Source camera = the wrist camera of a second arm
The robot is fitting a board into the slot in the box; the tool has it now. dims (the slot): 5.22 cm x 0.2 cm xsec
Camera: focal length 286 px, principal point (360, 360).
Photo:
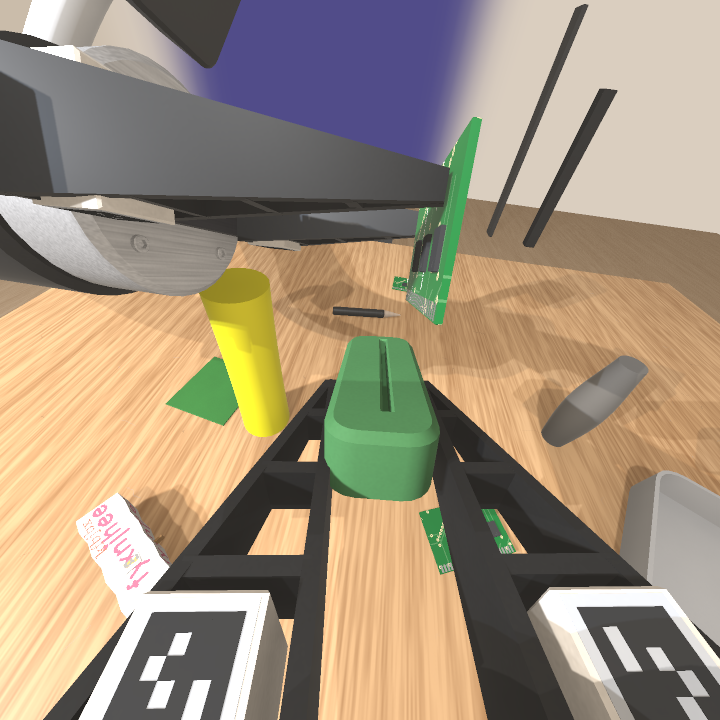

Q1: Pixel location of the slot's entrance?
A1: (384, 365)
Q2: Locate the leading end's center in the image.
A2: (418, 308)
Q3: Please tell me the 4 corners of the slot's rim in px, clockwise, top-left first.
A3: (380, 339), (385, 339), (391, 409), (382, 409)
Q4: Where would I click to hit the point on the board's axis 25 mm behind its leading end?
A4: (434, 211)
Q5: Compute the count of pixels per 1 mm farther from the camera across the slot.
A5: 1.3
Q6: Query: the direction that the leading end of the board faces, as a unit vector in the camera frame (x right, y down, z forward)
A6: [-0.11, 0.95, 0.30]
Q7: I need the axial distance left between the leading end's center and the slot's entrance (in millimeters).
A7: 18.0 mm
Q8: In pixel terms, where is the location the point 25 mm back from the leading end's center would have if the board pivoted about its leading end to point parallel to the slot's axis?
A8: (429, 209)
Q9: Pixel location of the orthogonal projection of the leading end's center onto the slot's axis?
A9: (389, 307)
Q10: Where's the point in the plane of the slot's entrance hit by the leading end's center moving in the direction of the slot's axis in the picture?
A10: (411, 367)
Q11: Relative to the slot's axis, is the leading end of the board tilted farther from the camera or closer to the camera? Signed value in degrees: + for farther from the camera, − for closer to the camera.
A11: -5
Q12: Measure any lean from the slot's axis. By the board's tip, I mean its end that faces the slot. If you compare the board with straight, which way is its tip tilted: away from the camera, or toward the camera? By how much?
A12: Toward the camera, 5 degrees
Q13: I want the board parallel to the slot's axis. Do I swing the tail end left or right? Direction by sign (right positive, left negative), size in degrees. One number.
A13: -3
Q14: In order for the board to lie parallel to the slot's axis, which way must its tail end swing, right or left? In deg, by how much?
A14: Left, 3°
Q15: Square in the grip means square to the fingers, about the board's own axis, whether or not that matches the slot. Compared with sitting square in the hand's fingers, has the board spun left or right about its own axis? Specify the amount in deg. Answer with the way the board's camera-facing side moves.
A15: Right, 11°
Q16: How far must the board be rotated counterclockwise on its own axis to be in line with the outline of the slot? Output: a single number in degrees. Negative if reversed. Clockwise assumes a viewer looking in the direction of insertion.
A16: 0
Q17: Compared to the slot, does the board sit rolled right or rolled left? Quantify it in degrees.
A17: 0°
